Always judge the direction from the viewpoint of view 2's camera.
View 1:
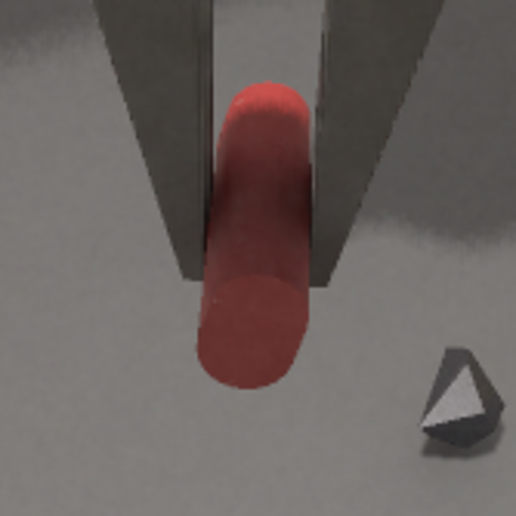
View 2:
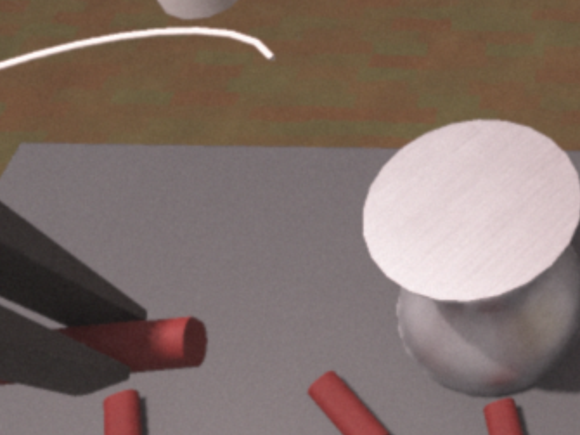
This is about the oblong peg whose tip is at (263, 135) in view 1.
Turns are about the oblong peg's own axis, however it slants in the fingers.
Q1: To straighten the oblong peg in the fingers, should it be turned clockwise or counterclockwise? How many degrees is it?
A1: Clockwise, 15°
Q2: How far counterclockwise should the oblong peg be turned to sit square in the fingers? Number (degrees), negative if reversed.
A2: -15
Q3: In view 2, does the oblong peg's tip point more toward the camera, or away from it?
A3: Toward
